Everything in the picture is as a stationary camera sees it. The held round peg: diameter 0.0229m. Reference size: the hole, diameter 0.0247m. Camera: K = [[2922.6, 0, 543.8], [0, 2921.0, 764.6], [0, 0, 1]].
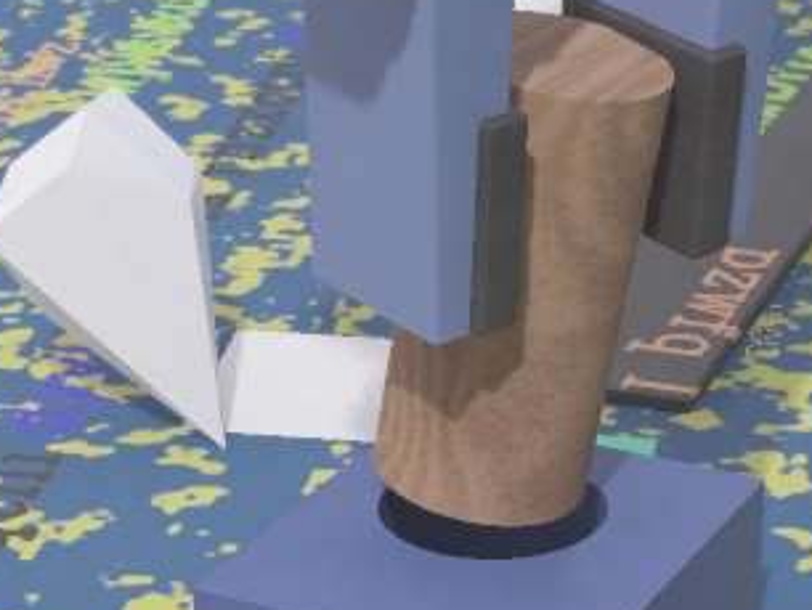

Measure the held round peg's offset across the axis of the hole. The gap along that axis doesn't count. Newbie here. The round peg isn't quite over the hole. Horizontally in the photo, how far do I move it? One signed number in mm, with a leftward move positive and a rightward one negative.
-1.4 mm

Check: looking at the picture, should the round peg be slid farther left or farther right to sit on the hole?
Farther right

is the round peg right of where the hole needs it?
no

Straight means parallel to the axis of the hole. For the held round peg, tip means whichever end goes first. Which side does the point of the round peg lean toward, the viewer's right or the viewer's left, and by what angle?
The viewer's left, 10°

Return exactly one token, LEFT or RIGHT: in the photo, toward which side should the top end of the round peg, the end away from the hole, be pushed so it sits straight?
LEFT

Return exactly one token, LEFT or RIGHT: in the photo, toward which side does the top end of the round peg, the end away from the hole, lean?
RIGHT

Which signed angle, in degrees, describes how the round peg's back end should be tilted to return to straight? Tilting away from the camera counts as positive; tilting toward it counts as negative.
+3°

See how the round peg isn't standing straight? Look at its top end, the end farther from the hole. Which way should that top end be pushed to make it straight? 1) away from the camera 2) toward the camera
1
